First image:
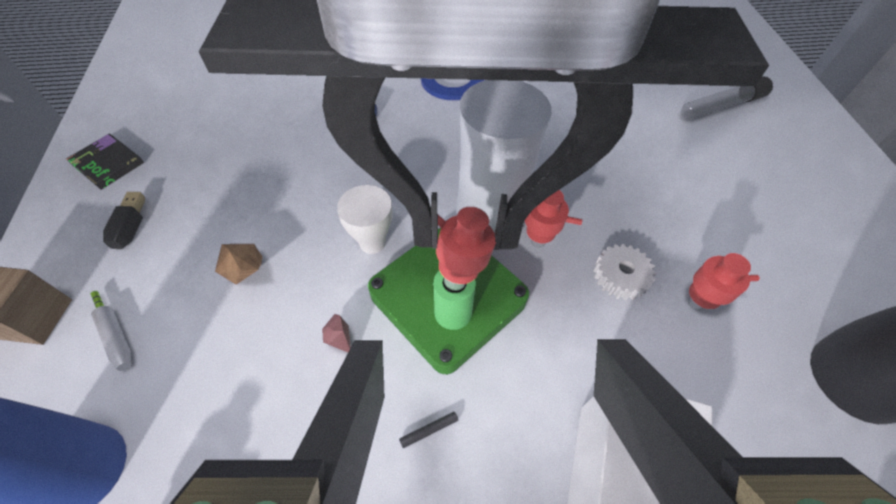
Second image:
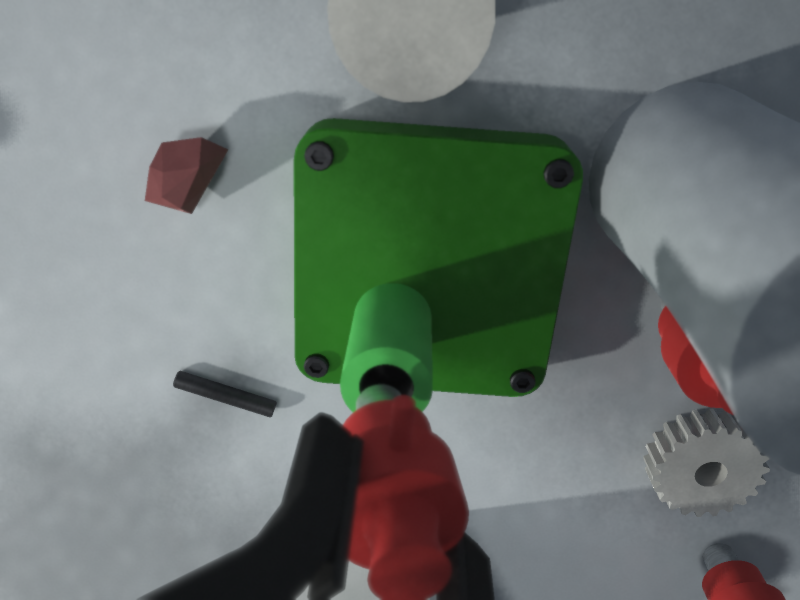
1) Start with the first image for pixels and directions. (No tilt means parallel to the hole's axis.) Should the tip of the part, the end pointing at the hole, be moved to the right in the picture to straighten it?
Yes

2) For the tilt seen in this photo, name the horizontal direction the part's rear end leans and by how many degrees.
Right, 8°

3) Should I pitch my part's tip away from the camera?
Yes.

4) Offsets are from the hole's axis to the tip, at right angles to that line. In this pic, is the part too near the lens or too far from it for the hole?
Too near

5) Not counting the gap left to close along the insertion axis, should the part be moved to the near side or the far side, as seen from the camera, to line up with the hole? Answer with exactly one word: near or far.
far
